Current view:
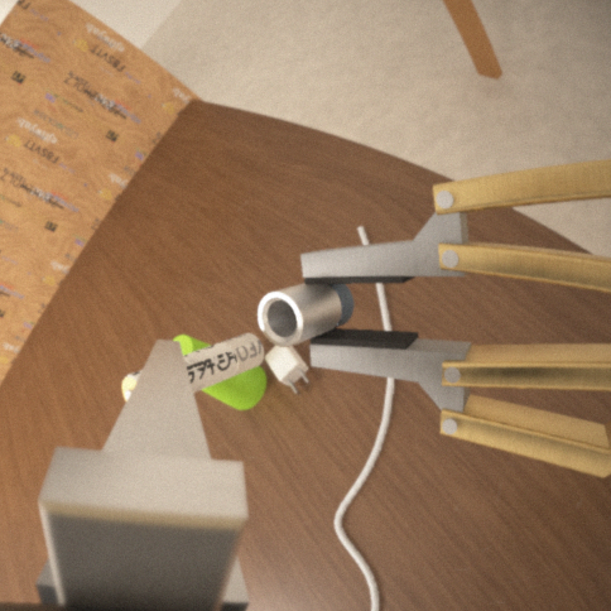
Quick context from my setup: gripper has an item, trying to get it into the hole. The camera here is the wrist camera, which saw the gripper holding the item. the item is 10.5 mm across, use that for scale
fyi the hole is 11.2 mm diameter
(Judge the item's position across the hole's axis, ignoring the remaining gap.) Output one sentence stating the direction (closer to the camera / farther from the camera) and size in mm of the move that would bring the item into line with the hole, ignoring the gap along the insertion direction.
Move it 12 mm closer to the camera.
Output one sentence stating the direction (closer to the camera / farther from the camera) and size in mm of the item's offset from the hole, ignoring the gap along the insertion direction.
The item is 12 mm farther from the camera.
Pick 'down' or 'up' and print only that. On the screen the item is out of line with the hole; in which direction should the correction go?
up
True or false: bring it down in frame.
False
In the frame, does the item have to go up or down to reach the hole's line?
It has to go up in the frame.
